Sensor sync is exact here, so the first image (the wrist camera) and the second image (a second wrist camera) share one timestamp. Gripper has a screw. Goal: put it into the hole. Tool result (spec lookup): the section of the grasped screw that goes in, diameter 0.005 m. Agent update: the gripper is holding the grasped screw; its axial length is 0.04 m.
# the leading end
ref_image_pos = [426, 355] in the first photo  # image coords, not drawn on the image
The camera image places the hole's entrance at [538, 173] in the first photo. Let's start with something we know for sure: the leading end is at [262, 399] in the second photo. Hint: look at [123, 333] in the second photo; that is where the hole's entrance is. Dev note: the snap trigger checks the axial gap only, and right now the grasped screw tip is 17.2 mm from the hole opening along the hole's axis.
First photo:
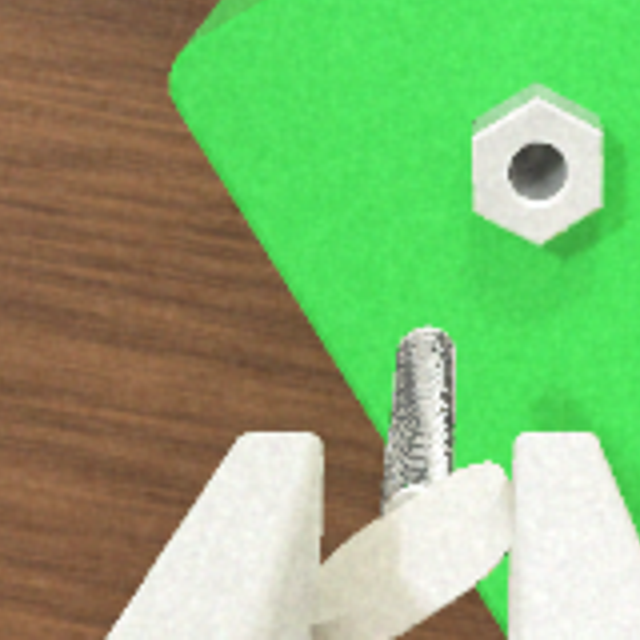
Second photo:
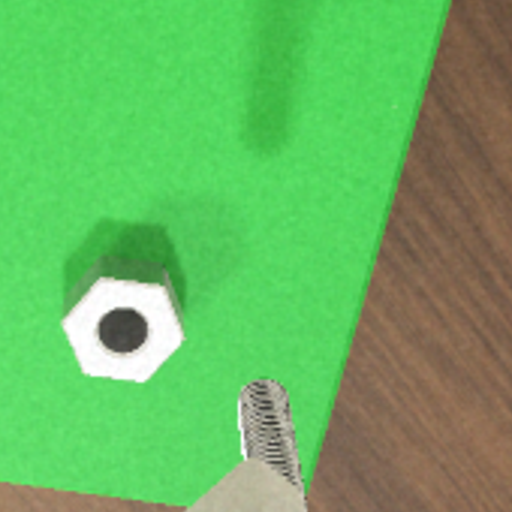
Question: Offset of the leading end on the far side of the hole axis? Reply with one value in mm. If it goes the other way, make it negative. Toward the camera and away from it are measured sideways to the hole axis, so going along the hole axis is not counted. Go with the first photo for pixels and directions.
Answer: 10
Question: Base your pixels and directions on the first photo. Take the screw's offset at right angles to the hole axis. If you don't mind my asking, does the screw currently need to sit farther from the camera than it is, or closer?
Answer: closer
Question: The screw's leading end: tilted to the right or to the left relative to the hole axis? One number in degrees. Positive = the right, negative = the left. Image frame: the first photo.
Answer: -1
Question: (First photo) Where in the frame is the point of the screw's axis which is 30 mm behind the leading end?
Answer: [415, 527]
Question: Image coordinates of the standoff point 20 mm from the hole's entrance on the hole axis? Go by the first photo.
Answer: [543, 243]
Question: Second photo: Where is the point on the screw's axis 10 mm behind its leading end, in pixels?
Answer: [270, 452]
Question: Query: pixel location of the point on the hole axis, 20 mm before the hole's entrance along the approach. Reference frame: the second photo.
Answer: [122, 426]
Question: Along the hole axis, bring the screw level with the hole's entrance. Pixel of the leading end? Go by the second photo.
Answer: [250, 319]
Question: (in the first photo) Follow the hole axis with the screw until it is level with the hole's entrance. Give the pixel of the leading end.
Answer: [433, 283]
